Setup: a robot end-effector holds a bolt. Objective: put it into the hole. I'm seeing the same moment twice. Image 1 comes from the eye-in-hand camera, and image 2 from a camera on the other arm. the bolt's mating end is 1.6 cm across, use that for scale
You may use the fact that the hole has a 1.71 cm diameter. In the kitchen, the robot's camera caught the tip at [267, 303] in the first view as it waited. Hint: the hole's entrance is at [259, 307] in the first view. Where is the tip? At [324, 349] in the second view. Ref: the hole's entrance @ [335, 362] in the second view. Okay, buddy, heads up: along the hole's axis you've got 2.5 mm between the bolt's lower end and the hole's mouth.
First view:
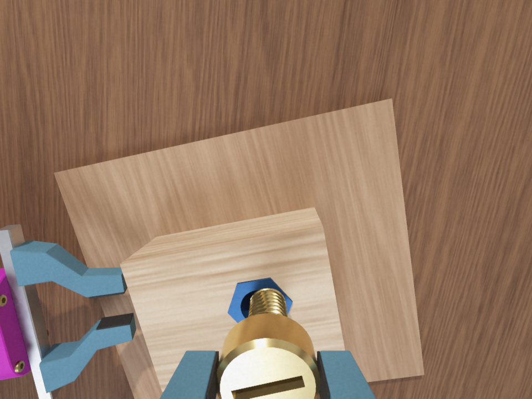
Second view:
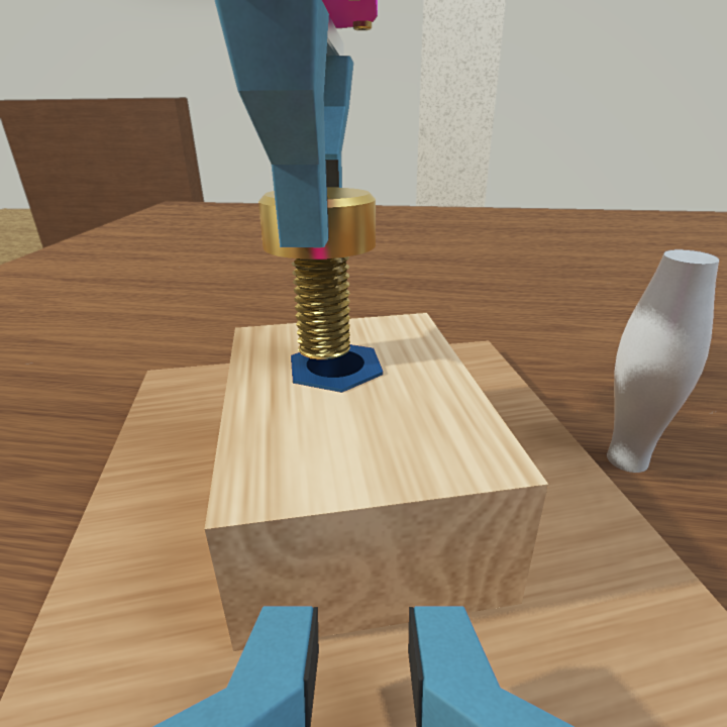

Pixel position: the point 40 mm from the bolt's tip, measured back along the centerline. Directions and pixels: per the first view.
[267, 376]
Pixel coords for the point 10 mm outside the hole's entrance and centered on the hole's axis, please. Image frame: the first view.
[257, 321]
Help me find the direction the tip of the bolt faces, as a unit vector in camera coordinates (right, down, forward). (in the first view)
[0.00, -0.22, 0.98]
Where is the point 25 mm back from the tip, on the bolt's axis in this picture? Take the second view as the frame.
[320, 266]
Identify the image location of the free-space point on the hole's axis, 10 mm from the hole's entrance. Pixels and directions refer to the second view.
[334, 332]
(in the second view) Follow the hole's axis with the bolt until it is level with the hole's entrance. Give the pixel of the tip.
[324, 356]
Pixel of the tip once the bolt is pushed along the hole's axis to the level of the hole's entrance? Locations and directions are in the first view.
[268, 300]
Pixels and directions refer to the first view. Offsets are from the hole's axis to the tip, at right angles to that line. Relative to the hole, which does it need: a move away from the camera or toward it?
away
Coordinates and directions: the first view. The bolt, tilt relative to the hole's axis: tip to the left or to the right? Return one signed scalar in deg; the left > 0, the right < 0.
+3
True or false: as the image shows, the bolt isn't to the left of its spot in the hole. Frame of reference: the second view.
False
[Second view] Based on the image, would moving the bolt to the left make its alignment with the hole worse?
Yes
